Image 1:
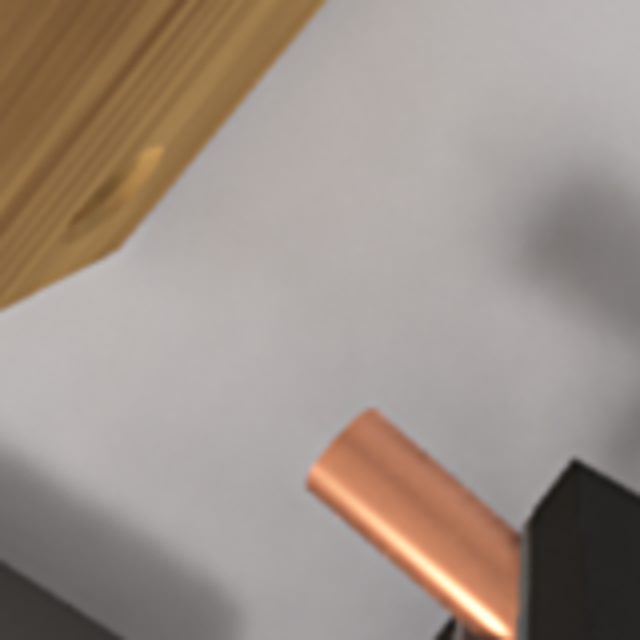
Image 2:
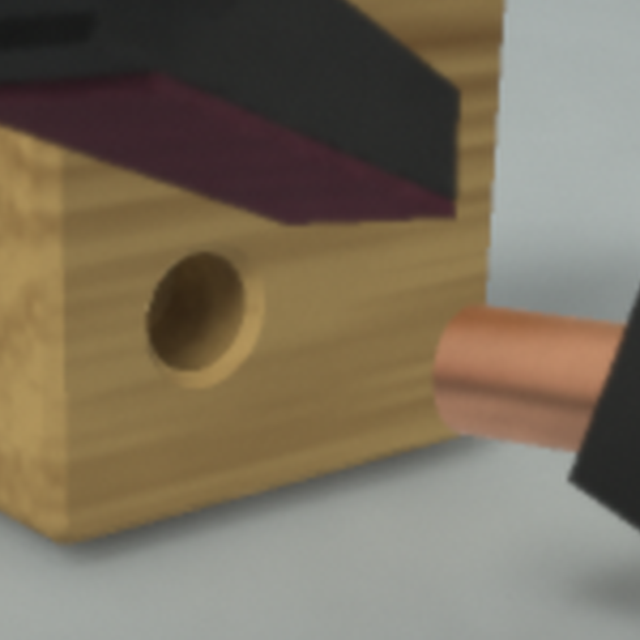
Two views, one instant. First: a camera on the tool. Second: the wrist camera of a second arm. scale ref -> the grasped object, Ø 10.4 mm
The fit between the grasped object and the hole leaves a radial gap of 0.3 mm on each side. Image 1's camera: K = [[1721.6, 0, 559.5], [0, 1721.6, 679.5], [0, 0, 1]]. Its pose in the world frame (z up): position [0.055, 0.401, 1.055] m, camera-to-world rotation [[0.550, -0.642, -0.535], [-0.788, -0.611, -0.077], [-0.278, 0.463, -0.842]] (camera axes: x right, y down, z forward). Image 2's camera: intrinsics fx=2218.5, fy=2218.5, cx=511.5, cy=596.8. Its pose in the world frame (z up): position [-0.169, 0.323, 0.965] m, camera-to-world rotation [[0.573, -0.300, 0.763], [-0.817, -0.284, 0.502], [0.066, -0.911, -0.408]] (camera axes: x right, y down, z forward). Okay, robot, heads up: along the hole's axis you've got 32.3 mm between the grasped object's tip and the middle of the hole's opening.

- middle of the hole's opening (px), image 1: (112, 195)
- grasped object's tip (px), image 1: (341, 448)
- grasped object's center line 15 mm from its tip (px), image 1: (457, 549)
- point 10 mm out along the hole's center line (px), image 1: (187, 273)
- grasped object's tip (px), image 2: (471, 369)
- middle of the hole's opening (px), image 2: (205, 316)
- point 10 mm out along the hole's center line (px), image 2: (277, 345)
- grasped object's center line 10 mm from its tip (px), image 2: (577, 385)
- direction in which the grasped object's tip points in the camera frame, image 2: [-0.82, -0.17, 0.54]
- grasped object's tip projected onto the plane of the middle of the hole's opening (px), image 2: (217, 271)
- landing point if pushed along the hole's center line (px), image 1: (99, 196)
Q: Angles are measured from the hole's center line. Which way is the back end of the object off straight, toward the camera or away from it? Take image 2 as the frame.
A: Away from the camera, by 7°.
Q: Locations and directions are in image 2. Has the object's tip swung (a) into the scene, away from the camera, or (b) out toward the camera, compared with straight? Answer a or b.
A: b
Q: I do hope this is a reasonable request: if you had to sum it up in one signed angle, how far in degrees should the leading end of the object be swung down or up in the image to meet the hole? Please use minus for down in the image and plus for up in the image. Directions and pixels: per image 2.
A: +10°
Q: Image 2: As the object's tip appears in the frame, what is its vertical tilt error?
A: Tip tilted down
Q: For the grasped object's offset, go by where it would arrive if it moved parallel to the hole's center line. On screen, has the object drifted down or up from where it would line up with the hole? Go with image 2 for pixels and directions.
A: Up
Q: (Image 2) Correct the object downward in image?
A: Yes
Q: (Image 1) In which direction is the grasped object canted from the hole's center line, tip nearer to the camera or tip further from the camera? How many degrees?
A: 11° further
